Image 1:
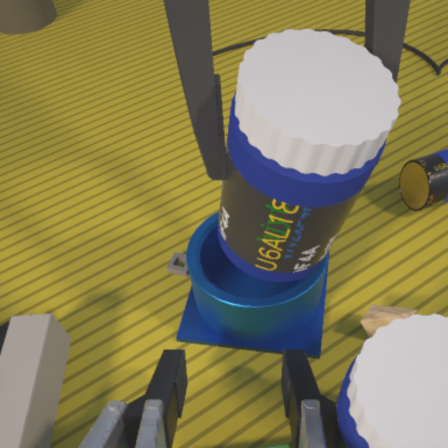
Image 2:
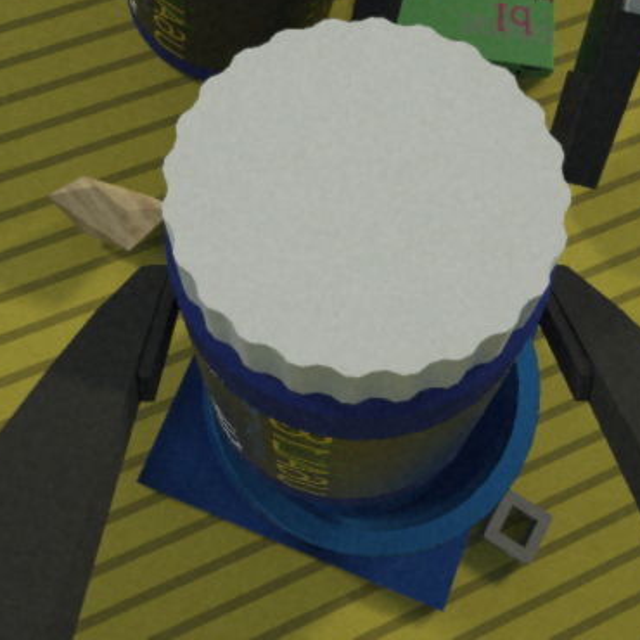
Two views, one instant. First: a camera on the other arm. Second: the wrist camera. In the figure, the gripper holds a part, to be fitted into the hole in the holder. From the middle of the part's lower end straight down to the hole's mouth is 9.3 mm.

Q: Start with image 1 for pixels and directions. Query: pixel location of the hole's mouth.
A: (256, 249)
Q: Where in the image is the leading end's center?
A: (273, 234)
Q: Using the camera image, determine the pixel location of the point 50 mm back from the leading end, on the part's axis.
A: (297, 159)
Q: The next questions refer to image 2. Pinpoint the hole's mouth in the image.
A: (377, 377)
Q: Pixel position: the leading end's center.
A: (345, 368)
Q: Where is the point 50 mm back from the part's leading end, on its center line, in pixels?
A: (355, 275)
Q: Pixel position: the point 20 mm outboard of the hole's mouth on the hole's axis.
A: (397, 367)
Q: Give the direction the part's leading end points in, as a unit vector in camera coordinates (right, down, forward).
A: [-0.01, 0.45, 0.90]
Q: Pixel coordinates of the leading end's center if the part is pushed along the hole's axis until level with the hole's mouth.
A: (338, 372)
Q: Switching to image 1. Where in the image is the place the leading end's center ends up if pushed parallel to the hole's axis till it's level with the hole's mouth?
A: (273, 247)
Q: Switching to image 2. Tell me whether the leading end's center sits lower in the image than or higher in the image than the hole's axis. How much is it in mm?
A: Higher, 1 mm
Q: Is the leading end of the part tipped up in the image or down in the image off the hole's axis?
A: Down
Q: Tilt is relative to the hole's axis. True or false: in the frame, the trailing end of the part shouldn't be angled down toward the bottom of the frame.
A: False
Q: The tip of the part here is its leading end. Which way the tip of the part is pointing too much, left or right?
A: It points too much to the right.
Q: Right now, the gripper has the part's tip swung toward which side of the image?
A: Right
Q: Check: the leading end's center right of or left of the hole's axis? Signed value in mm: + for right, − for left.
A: -9
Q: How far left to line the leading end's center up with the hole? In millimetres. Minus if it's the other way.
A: -9
